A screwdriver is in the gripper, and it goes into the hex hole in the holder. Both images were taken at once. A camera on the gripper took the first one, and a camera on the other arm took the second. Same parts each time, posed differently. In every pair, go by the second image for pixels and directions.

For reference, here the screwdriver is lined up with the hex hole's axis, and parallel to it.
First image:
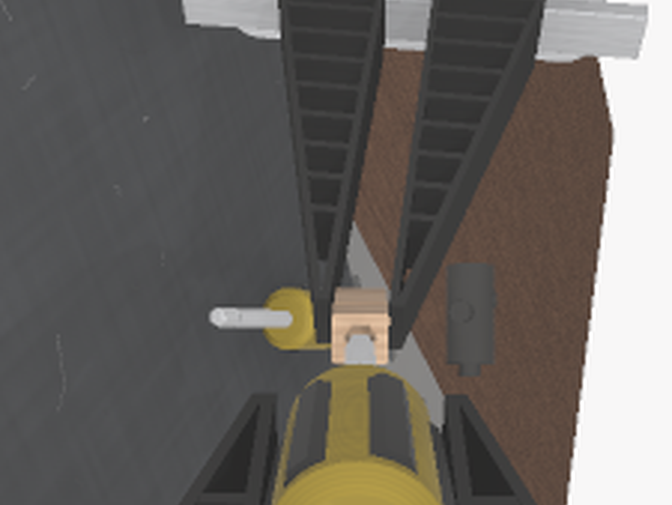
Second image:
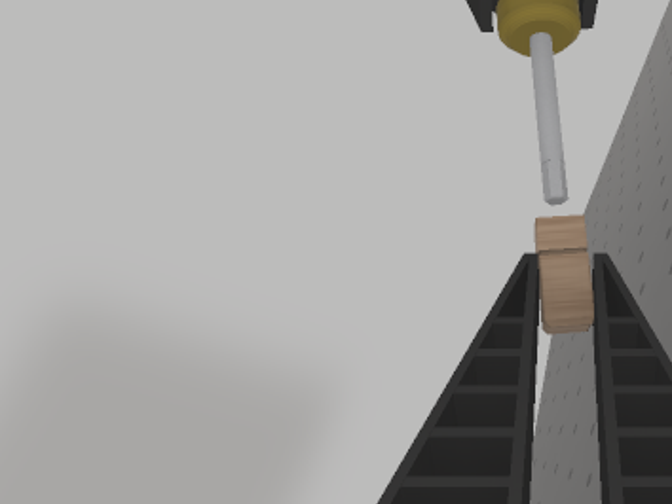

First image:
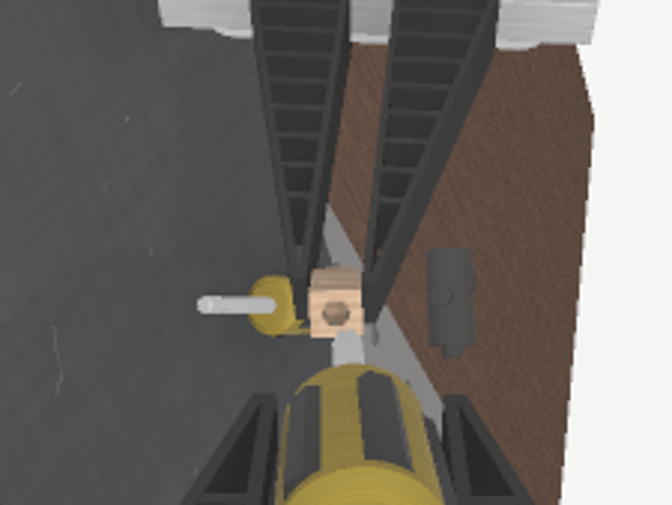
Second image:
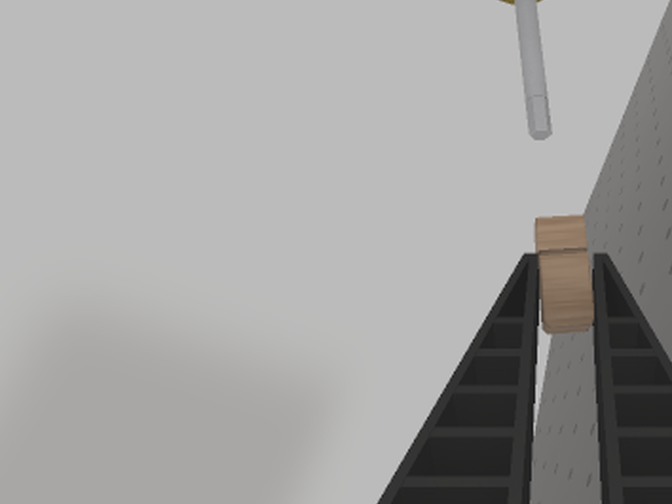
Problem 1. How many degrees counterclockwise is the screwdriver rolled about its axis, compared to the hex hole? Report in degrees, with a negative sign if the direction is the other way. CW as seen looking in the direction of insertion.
4
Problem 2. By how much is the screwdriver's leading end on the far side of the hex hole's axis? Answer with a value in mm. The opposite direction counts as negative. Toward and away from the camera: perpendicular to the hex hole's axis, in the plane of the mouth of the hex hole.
-0.5
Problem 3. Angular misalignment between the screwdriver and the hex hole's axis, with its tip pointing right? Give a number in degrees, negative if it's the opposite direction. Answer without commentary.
1
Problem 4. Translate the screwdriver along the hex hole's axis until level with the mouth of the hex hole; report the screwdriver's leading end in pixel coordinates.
[548, 224]
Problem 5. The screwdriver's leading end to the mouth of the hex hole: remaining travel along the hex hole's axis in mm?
24.5 mm
